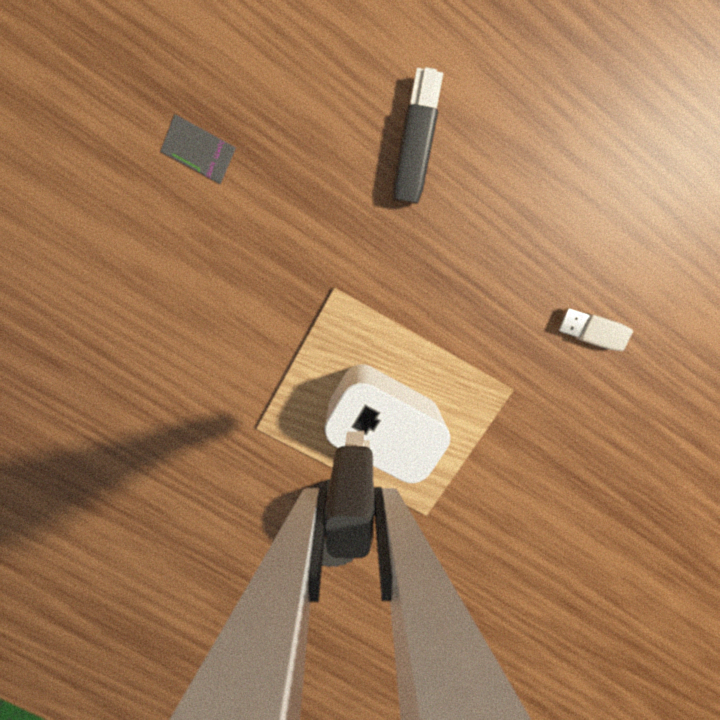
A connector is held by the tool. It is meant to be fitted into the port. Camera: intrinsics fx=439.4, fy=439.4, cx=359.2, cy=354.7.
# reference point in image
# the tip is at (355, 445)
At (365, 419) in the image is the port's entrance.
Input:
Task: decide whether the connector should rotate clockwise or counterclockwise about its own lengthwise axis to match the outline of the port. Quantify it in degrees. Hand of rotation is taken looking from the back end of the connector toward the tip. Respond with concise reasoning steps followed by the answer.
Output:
Across its tip, its midline runs from (343, 445) to (366, 445)
Matched to the port, that would run from (345, 440) to (365, 450)
So it's rolled about 29° counterclockwise
Answer: clockwise, 29 degrees
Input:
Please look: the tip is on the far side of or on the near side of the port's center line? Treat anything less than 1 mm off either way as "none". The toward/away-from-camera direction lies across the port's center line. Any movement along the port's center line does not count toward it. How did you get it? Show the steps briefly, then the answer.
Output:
Tip at (355, 445), port at (365, 419)
Gap along the axis ≈ 40.6 mm
Pushed straight in, it lands at (355, 406)
Its miss has a component of 13.7 px to the near side
Scale that way ≈ 1.98 px/mm
Offset = 13.7 / 1.98 = 6.9 mm
Answer: near side
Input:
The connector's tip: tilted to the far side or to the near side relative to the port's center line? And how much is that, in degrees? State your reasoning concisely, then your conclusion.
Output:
Tip at (355, 445)
50 mm back along its center line: (349, 525)
If it were straight, that would be at (353, 529)
The difference has a component of 4.1 px to the near side
At about 3.22 px/mm, that's 4.1 / 3.22 = 1.3 mm
Its back end leans asin(1.3 / 50) = 1° that way, so its tip points to the far side
Answer: far side, 1 degree
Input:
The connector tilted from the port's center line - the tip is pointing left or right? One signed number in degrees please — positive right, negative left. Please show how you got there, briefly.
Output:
Tip at (355, 445)
50 mm back along its center line: (349, 525)
If it were straight, that would be at (353, 529)
The difference has a component of 4.6 px left
At about 3.71 px/mm, that's 4.6 / 3.71 = 1.2 mm
Its back end leans asin(1.2 / 50) = 1° that way, so its tip points right
Answer: 1
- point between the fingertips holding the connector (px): (350, 497)
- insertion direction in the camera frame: [0.00, -0.25, 0.97]
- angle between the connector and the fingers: 3 degrees
